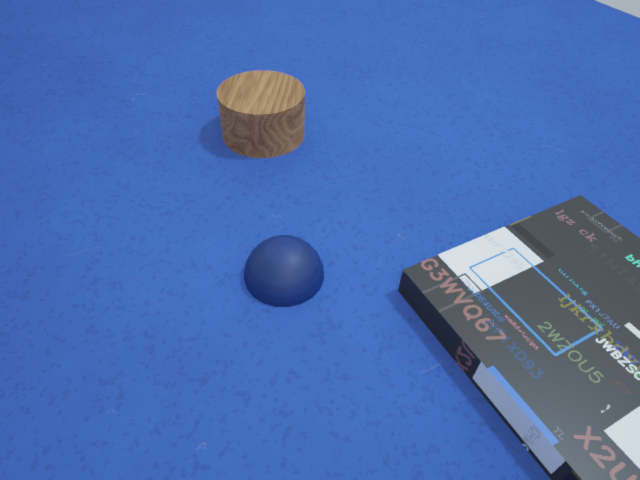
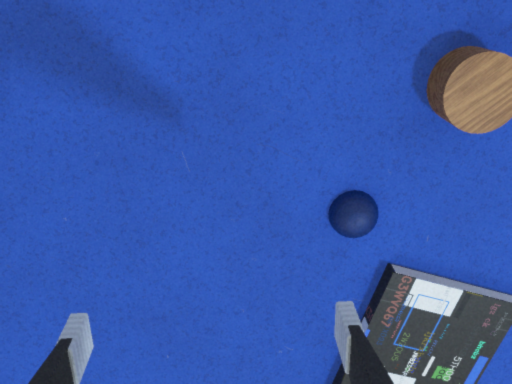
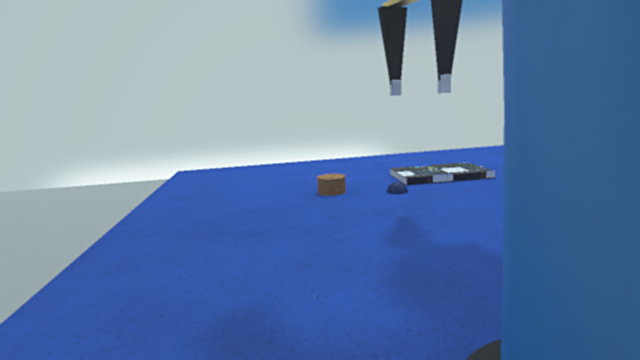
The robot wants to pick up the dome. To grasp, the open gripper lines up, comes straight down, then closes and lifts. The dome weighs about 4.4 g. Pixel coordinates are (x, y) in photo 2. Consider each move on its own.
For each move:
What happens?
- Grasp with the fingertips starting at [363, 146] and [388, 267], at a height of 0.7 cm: A finger hits the notebook on the way in.
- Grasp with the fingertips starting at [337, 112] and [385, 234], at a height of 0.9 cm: A finger catches its edge, and pushes it aside.
